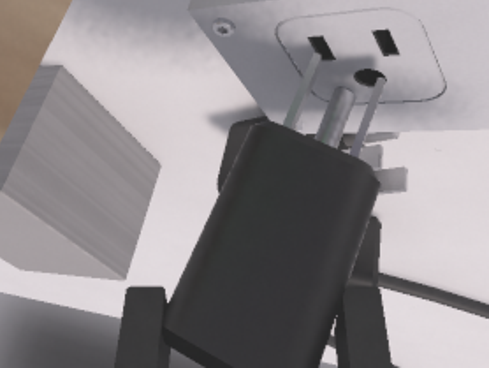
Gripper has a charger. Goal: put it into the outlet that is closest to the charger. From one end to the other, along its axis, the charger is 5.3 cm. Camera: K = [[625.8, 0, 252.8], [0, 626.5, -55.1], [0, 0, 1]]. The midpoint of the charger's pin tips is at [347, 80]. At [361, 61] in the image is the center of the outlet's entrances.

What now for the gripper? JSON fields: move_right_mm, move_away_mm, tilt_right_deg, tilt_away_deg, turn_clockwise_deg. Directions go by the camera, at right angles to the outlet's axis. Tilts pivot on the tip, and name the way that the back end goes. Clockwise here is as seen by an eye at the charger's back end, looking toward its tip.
{"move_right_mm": 2.2, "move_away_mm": -4.7, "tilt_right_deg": 14, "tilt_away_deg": -10, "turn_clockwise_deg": -23}

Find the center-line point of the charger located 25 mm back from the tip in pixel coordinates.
[299, 202]

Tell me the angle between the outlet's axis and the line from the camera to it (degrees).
56

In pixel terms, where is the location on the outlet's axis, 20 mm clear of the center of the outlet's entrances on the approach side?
[351, 157]

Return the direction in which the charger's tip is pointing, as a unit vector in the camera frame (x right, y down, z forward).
[0.42, -0.77, 0.47]

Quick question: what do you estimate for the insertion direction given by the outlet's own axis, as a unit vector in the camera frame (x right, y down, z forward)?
[0.20, -0.71, 0.67]

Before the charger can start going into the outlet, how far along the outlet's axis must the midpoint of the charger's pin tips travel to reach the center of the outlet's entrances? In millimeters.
1.8 mm
